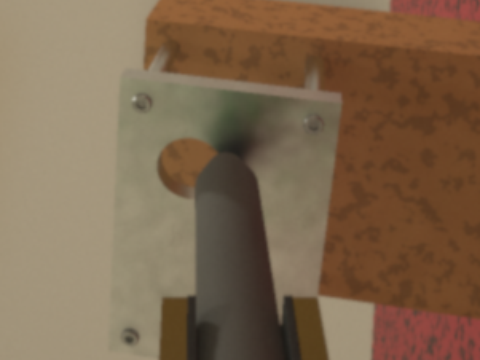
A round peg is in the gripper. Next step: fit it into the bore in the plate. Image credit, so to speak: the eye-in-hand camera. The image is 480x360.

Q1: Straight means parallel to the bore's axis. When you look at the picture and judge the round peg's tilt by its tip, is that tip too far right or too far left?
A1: The tip is too far left.

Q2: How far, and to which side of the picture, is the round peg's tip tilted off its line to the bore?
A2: 9° to the left

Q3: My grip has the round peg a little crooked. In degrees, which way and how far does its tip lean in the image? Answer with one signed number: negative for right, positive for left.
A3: 9°

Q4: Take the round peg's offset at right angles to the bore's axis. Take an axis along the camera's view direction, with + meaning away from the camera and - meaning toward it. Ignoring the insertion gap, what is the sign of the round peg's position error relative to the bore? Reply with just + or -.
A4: -

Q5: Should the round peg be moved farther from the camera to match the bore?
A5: Yes

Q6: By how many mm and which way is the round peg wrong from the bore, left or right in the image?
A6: 8 mm right

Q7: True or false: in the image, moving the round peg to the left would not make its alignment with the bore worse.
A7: True

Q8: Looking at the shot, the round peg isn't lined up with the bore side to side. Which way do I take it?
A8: Left
